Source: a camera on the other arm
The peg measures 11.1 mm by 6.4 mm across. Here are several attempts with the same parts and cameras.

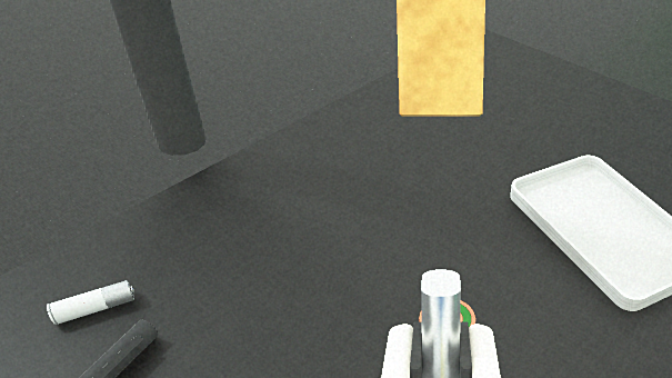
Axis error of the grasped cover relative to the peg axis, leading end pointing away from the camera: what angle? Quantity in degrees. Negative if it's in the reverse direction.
0

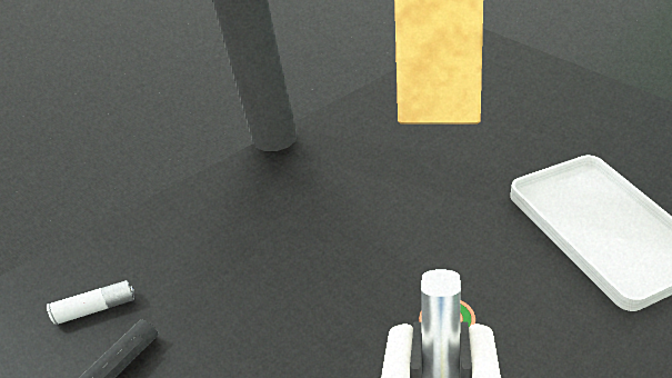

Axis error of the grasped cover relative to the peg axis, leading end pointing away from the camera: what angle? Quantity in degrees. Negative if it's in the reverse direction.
0

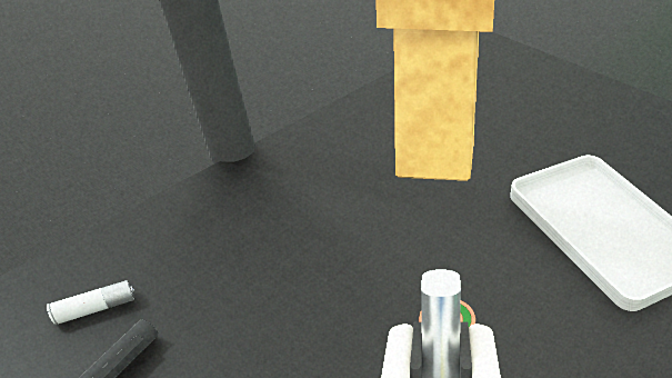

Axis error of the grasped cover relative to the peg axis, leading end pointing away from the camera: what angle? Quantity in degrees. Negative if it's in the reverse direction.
5

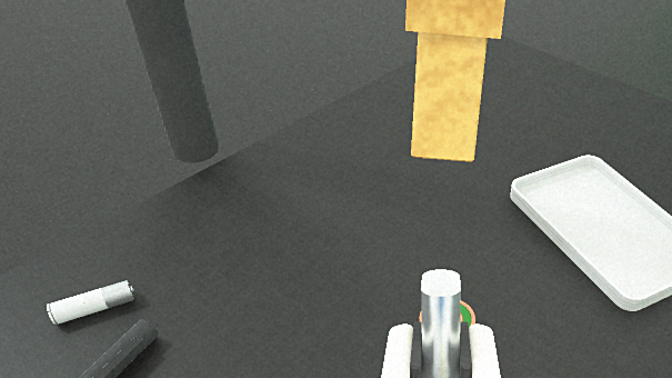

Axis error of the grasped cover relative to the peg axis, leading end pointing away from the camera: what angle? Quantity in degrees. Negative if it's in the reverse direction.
5

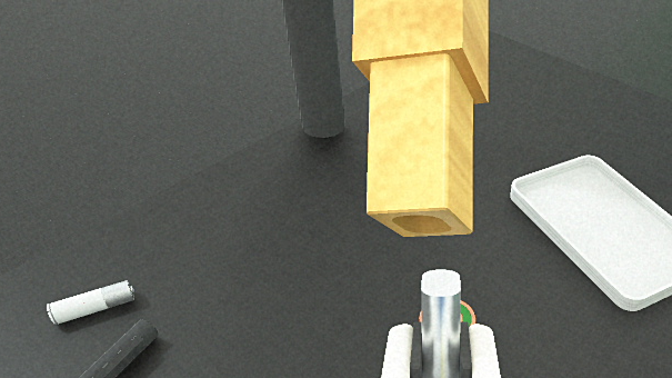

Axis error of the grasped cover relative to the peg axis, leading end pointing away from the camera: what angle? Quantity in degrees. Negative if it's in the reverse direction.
-31

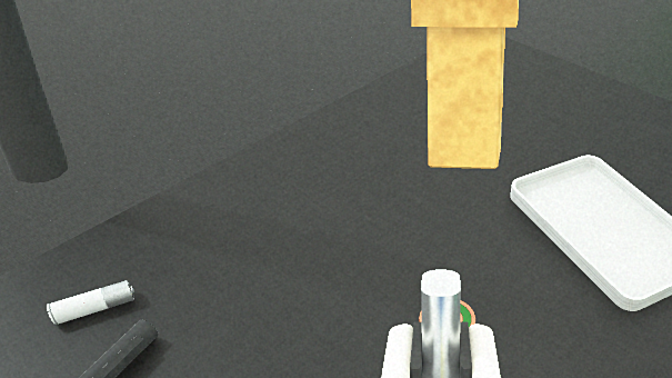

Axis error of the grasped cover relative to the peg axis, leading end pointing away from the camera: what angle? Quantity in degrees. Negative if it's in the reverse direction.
0

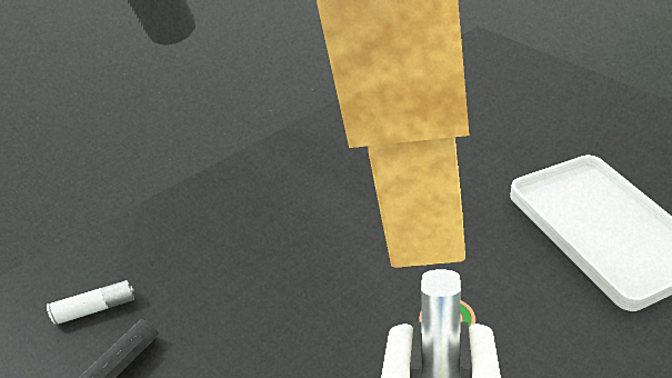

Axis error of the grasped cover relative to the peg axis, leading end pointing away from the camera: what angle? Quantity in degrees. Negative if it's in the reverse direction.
17

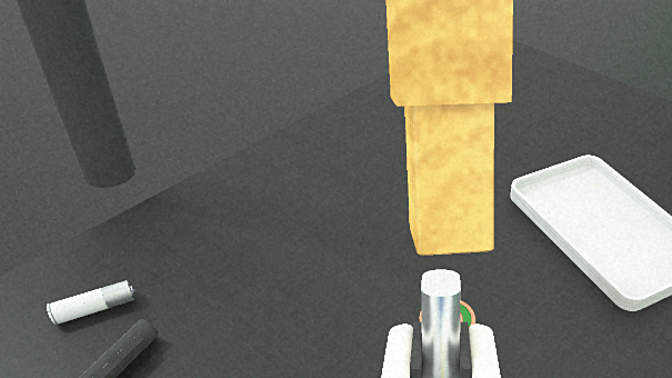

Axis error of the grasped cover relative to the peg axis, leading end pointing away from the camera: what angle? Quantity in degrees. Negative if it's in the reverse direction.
-4
